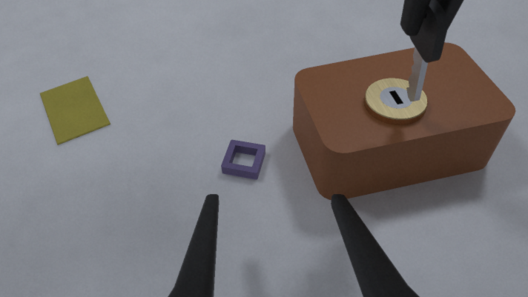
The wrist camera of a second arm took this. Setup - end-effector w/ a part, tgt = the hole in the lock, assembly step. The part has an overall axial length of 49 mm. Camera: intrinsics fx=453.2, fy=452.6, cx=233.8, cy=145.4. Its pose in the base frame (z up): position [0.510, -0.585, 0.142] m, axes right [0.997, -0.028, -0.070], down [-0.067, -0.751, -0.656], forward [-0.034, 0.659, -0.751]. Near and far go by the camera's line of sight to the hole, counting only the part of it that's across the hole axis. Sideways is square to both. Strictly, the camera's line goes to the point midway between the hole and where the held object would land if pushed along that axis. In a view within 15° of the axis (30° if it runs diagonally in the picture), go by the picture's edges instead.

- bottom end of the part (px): (411, 98)
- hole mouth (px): (396, 97)
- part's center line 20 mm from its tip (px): (418, 63)
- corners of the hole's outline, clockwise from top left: (388, 91), (395, 90), (403, 103), (397, 104)
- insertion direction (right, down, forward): [0.07, 0.66, 0.75]
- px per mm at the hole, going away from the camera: 1.5
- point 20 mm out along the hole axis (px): (405, 62)
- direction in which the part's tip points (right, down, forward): [0.17, 0.60, 0.78]
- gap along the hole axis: 0.90 cm
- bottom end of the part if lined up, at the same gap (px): (400, 82)
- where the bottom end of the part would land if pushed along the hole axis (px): (407, 113)
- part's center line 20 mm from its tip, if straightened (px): (423, 61)

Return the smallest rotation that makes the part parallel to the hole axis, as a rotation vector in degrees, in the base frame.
[-3, 6, 0]

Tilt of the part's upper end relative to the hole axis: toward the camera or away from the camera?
toward

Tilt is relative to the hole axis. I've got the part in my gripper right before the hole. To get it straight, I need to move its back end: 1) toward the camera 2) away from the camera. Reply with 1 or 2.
2

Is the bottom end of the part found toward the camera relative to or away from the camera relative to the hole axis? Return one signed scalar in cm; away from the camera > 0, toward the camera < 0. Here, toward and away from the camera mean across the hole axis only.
-0.87

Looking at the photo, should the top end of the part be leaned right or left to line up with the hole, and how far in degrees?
Right, 3.8°

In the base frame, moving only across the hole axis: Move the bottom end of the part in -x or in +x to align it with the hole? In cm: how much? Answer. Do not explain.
0.21 cm -x

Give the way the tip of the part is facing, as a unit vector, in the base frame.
[0.10, 0.06, -0.99]
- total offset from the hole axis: 1.08 cm
